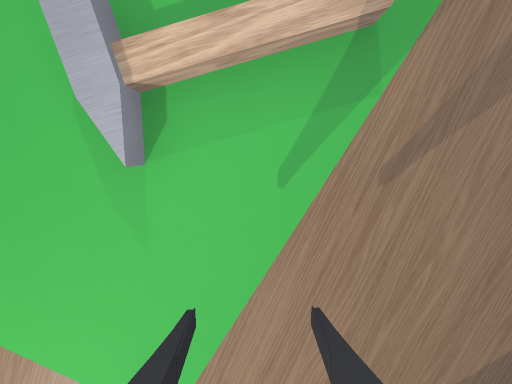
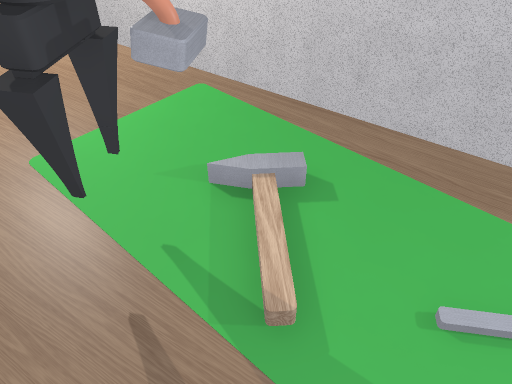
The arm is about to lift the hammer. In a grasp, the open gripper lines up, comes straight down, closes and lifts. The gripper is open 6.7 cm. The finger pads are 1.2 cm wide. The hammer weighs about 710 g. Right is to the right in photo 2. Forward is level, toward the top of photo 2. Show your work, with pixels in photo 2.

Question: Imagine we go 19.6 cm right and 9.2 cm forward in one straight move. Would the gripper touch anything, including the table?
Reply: Path of the gripper's tip: (97, 173) to (289, 124)
Height above the table: 6.8 cm to 6.8 cm
Nothing is in the way.
Answer: No.
